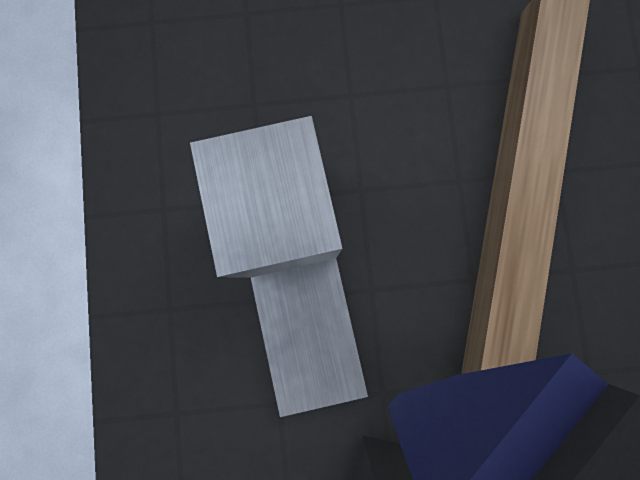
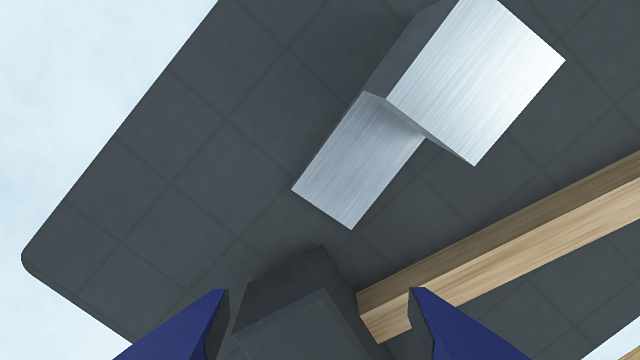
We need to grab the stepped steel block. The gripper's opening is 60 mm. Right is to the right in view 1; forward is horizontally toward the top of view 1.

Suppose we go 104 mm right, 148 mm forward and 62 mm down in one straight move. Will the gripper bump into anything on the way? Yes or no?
No
